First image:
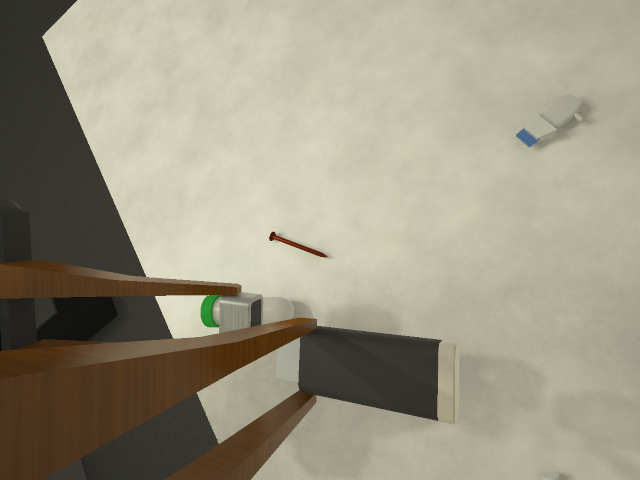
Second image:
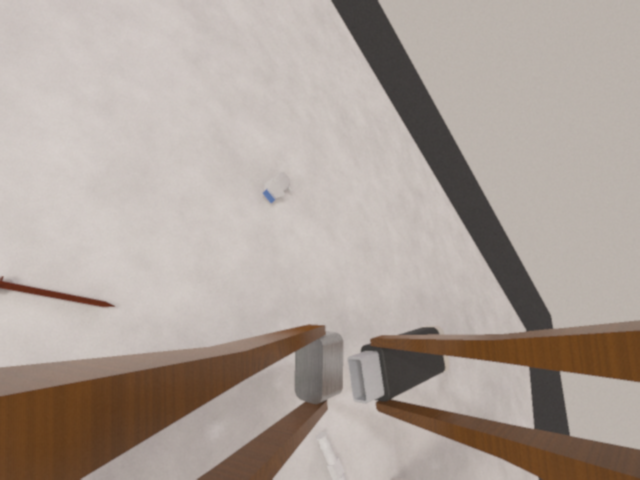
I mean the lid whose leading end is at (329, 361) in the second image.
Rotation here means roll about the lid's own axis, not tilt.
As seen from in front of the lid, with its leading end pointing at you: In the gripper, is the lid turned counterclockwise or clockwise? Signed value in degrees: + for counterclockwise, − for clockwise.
0
